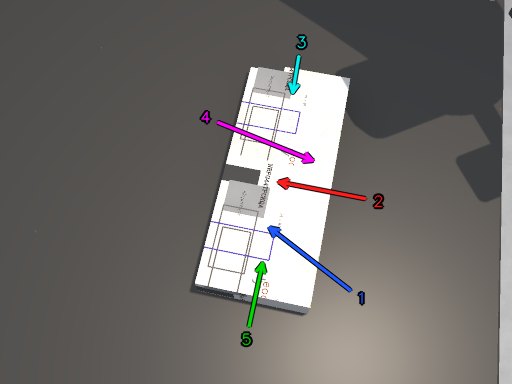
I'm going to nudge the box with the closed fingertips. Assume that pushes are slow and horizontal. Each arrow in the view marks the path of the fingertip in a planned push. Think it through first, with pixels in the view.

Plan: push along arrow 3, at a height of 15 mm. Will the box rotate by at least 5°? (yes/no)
Center of mass: (278, 178)
Path: (298, 56) to (292, 92)
The line of the push goes through the center of mass.
That leaves almost no lever to turn it.
Answer: no
